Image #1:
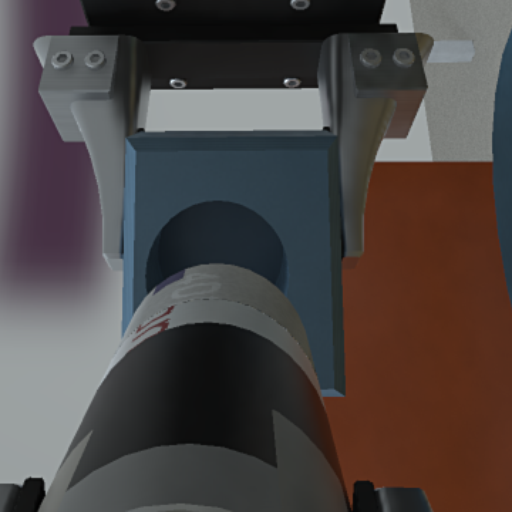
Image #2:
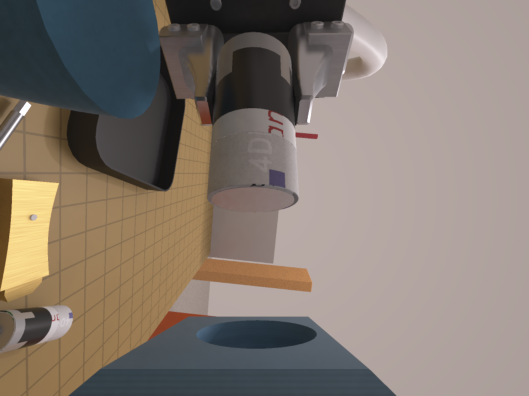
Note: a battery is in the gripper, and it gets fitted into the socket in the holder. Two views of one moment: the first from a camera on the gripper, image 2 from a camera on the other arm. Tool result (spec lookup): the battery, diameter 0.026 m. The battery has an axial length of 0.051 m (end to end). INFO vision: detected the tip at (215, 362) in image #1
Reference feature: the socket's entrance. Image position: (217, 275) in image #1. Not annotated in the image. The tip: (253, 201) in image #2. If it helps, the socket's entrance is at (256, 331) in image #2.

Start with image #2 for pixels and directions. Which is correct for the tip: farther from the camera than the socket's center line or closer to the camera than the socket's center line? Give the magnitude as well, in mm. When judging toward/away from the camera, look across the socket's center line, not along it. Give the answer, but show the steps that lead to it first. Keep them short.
Image #2: tip at (253, 201), socket at (256, 331)
Image #1: tip at (215, 362), socket at (217, 275)
Let g be the gap along the axis, d the offset away from image #2's camera, and s the offset to the right in image #2
s ≈ -1.2 mm
In image #2 it looks 32.1 mm out along the axis: 0.98 g + 0.2 d = 32.1
In image #1 it looks 10.8 mm out along the axis: 0.28 g + 0.95 d + 0.16 s = 10.8
Solving: g = 32.3 mm, d = 2.0 mm
Answer: Farther, 2.0 mm
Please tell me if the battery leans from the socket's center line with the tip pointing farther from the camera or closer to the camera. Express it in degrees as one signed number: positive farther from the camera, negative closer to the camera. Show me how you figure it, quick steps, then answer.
If it were straight, the battery would be seen about 107° from end-on
It's seen about 107° from end-on
Its back end leans 107 - 107 = 0°
Answer: 0
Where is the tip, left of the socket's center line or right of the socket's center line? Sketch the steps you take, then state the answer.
Tip at (253, 201), socket at (256, 331)
Gap along the axis ≈ 32.4 mm
Pushed straight in, it lands at (251, 329)
Its miss has a component of 4.9 px left
Scale that way ≈ 4.2 px/mm
Offset = 4.9 / 4.2 = 1.2 mm
Answer: Left
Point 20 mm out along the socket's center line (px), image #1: (211, 313)
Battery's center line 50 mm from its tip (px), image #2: (254, 67)
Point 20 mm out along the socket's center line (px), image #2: (257, 244)
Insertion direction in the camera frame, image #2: [0.00, 0.95, -0.32]
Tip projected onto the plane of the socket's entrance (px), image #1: (223, 286)
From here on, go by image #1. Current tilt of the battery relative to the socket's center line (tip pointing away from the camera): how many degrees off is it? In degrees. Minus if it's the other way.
0
